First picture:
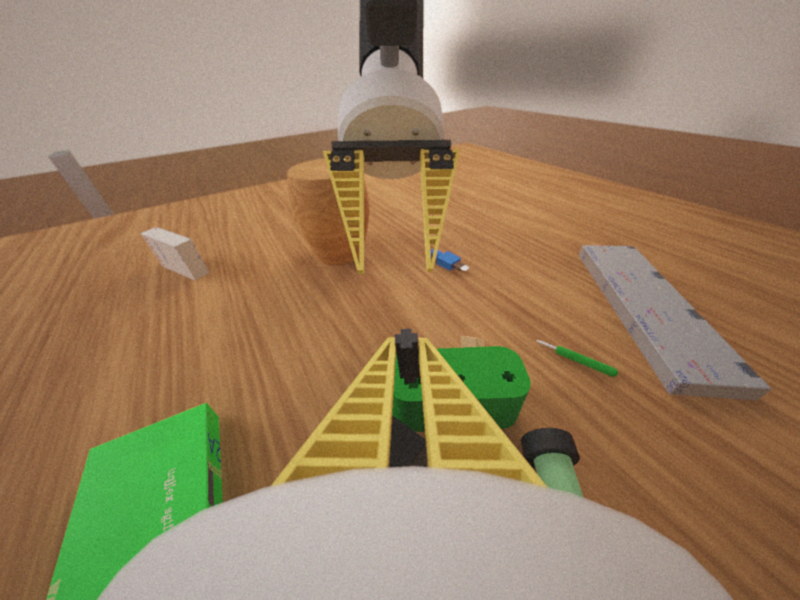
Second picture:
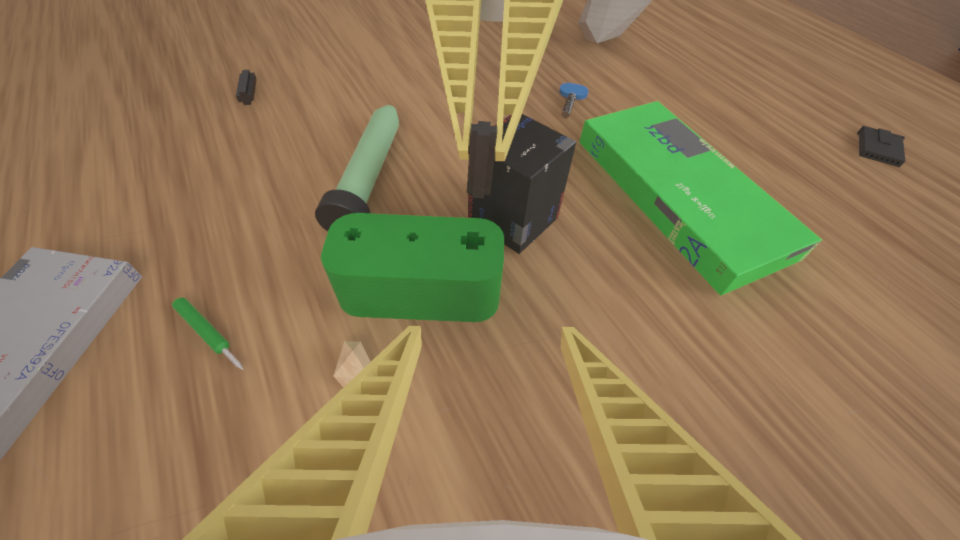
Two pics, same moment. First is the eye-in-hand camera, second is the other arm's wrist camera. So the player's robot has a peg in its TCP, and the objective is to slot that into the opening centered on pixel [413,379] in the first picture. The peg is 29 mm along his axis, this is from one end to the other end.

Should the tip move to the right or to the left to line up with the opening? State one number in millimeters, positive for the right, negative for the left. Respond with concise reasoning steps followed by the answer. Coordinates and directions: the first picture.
Tip at (410, 373), opening at (413, 379)
Gap along the axis ≈ 19.9 mm
Pushed straight in, it lands at (410, 396)
Its miss has a component of 2.9 px to the left
Scale that way ≈ 1.82 px/mm
Offset = 2.9 / 1.82 = 1.6 mm
Answer: 1.6

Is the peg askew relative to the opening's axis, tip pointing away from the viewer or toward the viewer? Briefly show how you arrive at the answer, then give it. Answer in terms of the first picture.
Tip at (410, 373)
20 mm back along its center line: (407, 350)
If it were straight, that would be at (409, 346)
The difference has a component of 3.3 px toward the viewer
At about 1.72 px/mm, that's 3.3 / 1.72 = 1.9 mm
Its tail end leans asin(1.9 / 20) = 5° that way, so its tip points away from the viewer
Answer: away

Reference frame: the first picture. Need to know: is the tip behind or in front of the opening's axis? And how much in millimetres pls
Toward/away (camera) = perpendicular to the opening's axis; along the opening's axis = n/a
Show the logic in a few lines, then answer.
The first picture: tip at (410, 373), opening at (413, 379)
The second picture: tip at (478, 190), opening at (472, 239)
Let g be the gap along the axis, d the offset away from the first picture's camera, and s the offset to the right in the first picture
s ≈ -1.6 mm
In the first picture it looks 2.9 mm out along the axis: 0.57 g + 0.82 d + 0.01 s = 2.9
In the second picture it looks 20.8 mm out along the axis: 0.65 g - 0.76 d + 0.05 s = 20.8
Solving: g = 20.0 mm, d = -10.4 mm
Answer: 10.4 mm in front

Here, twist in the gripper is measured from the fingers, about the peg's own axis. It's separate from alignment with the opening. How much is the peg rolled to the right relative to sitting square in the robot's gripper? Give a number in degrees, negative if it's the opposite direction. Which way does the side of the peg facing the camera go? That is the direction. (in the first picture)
2

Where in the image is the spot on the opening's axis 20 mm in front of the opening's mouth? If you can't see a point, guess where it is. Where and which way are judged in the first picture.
(412, 357)

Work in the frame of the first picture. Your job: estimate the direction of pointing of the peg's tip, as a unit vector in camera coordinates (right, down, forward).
[0.08, 0.70, 0.71]

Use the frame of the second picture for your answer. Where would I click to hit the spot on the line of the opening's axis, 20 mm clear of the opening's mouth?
(472, 207)

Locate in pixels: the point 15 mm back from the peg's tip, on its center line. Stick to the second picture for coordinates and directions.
(481, 160)

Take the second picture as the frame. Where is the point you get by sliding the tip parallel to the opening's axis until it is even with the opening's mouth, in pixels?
(477, 222)
